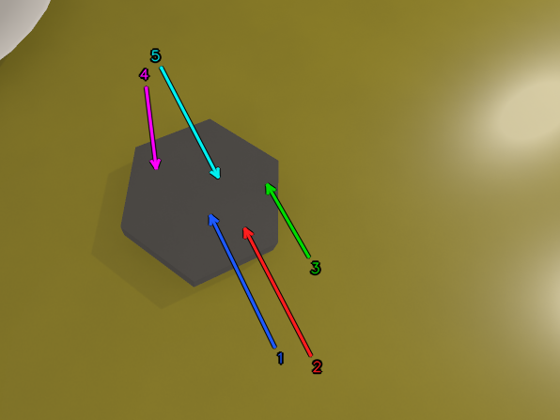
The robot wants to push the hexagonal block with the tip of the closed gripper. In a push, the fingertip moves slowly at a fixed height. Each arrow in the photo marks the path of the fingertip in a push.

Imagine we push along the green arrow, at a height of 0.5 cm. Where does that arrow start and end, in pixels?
From (308, 256) to (267, 185)

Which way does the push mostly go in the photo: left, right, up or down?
up

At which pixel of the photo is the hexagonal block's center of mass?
(202, 197)

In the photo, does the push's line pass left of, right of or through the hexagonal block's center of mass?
Right of it

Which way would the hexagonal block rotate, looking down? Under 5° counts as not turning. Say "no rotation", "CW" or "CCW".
CCW
